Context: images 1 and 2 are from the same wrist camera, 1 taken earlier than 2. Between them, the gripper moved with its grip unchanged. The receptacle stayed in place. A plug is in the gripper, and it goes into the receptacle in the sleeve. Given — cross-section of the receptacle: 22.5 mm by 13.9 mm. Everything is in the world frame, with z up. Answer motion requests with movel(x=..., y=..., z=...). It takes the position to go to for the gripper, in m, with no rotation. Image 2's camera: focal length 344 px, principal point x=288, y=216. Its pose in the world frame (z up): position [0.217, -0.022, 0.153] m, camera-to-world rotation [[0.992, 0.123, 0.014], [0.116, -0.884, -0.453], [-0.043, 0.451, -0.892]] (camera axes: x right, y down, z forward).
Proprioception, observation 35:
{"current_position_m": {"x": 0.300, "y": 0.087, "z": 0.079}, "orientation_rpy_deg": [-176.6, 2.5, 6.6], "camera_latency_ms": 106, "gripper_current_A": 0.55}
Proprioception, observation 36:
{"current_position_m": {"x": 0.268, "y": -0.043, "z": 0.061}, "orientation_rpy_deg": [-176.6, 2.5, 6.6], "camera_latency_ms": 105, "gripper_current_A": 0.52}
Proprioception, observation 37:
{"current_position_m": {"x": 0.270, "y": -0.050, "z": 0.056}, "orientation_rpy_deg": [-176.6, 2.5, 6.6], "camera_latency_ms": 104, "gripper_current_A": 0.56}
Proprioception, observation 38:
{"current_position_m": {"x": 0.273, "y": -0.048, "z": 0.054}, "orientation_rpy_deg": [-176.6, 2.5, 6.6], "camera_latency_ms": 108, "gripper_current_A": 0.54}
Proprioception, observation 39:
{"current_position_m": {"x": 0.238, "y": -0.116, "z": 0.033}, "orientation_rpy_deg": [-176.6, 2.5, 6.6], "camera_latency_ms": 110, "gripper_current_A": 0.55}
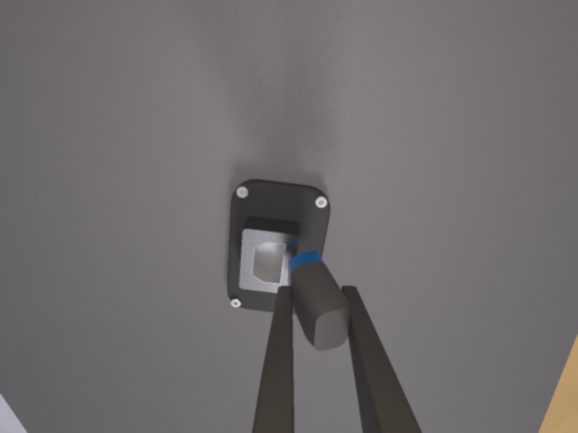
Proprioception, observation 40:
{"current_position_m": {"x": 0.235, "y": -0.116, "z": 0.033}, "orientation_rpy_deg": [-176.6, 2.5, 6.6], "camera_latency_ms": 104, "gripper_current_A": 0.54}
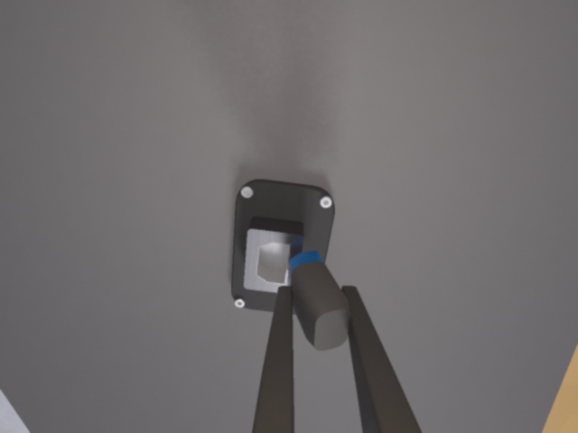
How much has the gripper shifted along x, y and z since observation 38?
{"x": -0.038, "y": -0.068, "z": -0.021}
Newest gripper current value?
0.54 A
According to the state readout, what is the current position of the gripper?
{"x": 0.235, "y": -0.116, "z": 0.033}
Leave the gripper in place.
movel(x=0.235, y=-0.116, z=0.033)
